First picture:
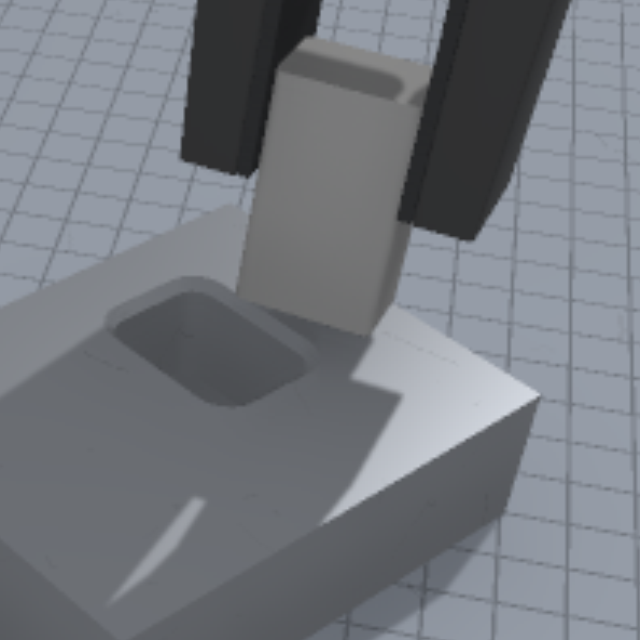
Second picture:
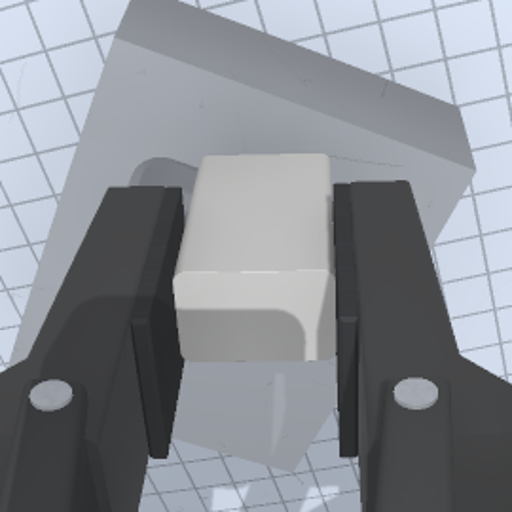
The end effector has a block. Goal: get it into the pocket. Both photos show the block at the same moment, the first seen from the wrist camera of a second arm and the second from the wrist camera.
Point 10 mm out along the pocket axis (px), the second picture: (196,260)
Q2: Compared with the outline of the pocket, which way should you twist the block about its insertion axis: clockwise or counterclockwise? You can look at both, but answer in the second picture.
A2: Twist it clockwise.
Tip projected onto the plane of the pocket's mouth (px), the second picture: (267,176)
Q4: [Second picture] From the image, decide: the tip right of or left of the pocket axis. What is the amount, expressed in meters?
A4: 0.0108 m right
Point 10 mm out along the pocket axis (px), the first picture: (218,286)
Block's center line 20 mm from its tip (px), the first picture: (340,181)
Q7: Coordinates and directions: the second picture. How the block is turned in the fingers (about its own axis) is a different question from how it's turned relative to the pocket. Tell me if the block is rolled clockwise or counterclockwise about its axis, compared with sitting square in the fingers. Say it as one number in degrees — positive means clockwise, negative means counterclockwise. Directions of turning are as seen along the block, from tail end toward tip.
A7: 0
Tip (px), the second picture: (266,194)
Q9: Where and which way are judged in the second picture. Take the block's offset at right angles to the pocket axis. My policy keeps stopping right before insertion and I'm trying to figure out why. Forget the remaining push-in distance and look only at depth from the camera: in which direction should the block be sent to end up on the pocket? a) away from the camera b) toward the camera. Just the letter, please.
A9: a
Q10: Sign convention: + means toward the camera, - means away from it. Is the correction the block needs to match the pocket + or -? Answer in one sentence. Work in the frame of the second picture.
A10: The correction is -.
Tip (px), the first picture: (315,295)
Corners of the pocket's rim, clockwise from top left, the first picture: (104,320), (197,276), (319,357), (225,406)
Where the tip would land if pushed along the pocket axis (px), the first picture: (309,325)
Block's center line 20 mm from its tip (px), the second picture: (261,253)
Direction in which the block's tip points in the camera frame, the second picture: [0.02, -0.42, 0.91]
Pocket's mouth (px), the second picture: (202,228)
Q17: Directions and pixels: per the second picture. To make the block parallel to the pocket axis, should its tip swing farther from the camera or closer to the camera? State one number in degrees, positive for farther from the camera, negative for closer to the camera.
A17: -5
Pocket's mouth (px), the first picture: (210,338)
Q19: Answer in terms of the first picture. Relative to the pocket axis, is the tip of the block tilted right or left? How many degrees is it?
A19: 2° left
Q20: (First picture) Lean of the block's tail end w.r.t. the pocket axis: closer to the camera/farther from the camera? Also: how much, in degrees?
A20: 5° farther
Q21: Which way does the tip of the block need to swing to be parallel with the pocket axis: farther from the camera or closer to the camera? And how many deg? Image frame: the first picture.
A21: 5° farther
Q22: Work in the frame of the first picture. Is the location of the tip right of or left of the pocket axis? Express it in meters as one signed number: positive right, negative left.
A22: 0.0153
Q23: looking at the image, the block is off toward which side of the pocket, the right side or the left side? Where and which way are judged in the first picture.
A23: the right side
